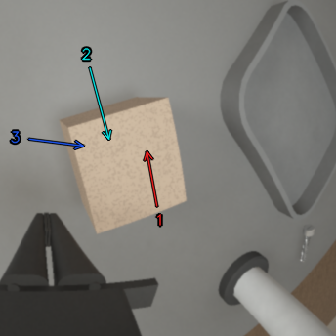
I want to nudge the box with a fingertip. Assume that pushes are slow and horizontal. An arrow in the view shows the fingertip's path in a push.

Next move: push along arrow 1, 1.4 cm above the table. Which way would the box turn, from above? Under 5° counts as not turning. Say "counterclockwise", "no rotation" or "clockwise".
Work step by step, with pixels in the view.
The push goes from [157, 206] to [147, 151].
In the view, it goes mostly up.
The center of mass is at [120, 158]. Projected to the push's height, it's at [113, 153].
The push's line passes right of the center of mass.
Pushing up, right of the center of mass, turns it counterclockwise.
Answer: counterclockwise
